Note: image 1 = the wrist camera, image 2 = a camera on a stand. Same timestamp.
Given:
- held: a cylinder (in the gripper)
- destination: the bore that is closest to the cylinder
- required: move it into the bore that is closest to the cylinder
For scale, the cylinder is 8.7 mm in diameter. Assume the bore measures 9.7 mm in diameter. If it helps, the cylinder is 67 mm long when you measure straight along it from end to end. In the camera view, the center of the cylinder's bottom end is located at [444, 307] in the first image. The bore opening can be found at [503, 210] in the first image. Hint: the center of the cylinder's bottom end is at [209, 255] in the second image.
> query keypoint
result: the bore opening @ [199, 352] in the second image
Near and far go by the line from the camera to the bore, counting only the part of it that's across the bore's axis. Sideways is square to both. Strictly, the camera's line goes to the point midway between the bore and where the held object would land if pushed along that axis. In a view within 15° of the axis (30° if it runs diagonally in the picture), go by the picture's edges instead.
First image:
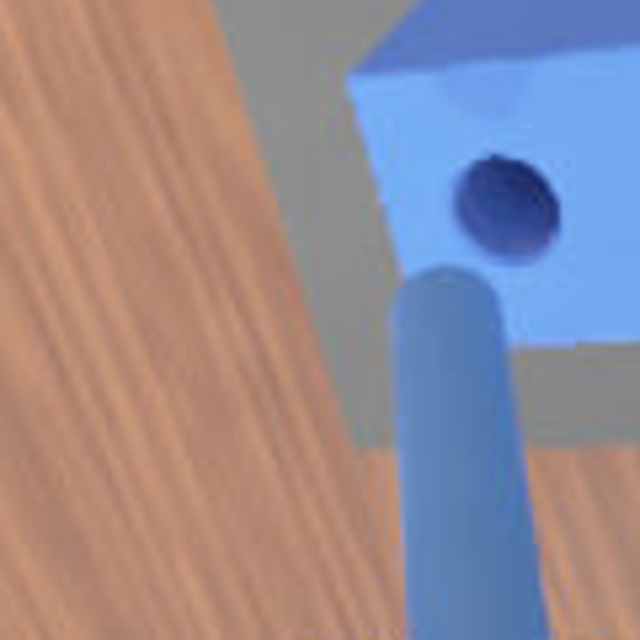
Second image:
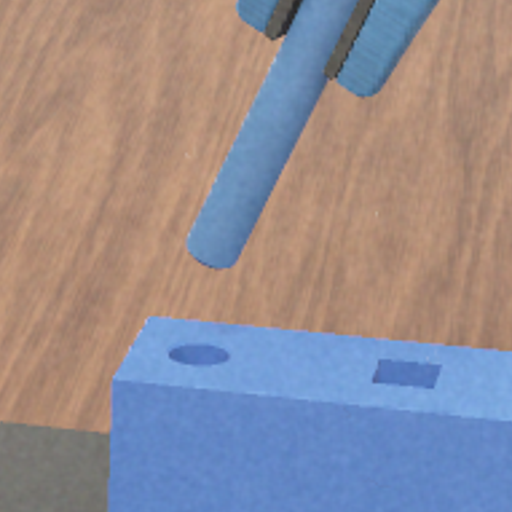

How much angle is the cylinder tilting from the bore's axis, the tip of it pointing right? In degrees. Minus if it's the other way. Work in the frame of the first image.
-21
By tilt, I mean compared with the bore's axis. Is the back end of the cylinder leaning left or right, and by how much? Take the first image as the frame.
Right, 21°
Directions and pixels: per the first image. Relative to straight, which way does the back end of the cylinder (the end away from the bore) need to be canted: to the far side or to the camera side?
Far side
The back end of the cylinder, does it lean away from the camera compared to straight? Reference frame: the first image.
No
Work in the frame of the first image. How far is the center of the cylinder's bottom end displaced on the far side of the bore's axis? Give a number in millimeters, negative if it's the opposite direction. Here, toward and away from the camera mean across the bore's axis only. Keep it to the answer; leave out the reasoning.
-0.6
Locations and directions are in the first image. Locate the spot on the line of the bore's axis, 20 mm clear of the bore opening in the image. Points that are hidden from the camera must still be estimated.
[419, 328]
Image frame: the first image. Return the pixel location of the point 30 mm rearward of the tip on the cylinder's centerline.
[470, 557]
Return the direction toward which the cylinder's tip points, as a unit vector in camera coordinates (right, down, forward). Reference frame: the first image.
[0.00, -0.42, 0.91]
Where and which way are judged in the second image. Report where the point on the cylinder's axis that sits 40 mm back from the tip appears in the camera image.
[314, 43]
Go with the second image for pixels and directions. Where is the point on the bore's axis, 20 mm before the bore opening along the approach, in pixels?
[204, 234]
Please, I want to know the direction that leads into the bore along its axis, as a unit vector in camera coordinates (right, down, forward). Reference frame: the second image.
[0.03, 0.88, 0.48]
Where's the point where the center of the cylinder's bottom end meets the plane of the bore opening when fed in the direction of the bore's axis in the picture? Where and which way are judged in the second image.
[204, 353]
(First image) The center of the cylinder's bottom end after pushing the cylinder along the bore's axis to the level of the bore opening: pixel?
[513, 209]
